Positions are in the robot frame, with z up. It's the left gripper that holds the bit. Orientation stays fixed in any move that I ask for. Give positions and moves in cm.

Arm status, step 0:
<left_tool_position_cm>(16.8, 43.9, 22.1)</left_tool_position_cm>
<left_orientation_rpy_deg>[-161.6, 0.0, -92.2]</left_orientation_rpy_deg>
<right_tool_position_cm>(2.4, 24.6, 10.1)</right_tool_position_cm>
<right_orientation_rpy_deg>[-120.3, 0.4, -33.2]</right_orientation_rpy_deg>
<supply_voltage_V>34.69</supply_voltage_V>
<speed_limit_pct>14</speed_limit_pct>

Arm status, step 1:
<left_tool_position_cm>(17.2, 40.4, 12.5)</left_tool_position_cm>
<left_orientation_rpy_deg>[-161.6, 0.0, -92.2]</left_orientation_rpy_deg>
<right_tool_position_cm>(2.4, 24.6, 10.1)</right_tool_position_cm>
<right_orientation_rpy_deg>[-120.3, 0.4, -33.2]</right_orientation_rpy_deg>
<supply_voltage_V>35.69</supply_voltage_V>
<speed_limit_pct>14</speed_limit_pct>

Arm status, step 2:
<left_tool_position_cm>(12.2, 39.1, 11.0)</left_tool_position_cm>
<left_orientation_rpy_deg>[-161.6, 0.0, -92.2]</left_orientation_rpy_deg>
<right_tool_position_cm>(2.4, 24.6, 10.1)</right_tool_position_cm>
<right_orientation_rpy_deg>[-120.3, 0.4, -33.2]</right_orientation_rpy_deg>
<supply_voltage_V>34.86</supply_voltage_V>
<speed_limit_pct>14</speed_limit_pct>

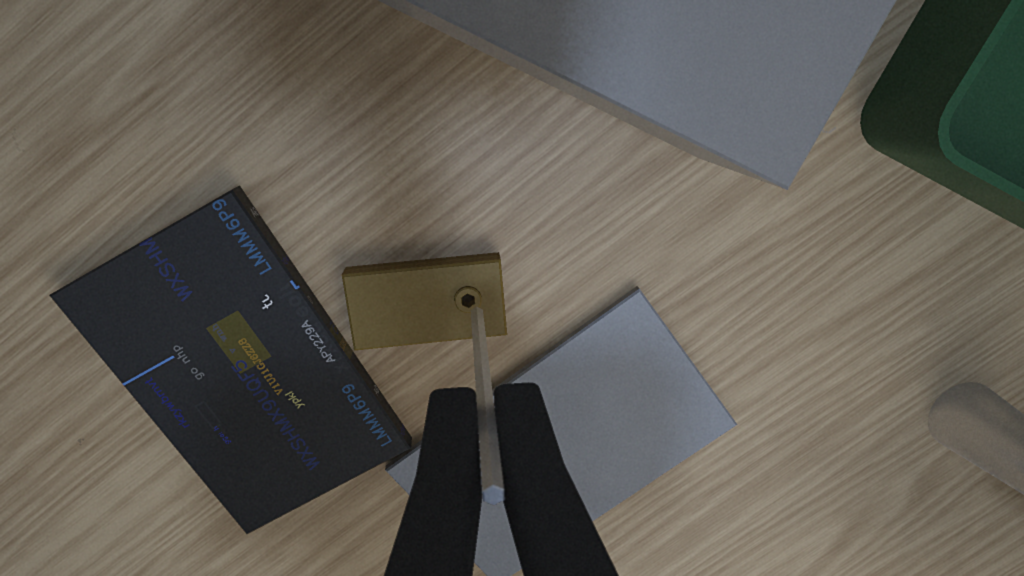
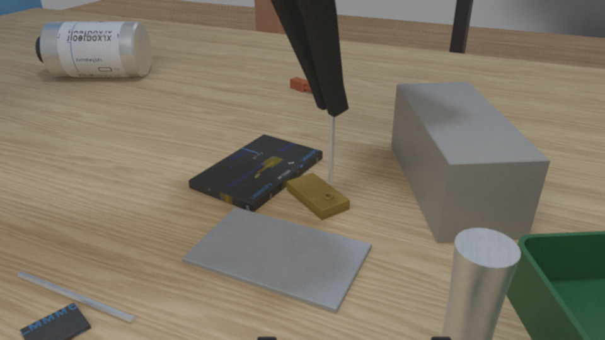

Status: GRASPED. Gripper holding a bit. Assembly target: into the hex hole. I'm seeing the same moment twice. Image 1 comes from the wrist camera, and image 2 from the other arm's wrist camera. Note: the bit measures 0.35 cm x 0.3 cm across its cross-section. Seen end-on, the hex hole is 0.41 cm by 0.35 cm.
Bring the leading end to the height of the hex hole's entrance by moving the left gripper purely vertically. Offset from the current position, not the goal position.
(0.0, 0.0, -1.1)

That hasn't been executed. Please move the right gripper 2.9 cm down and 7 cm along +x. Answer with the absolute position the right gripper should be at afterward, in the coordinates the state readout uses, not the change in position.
(9.4, 24.6, 7.2)
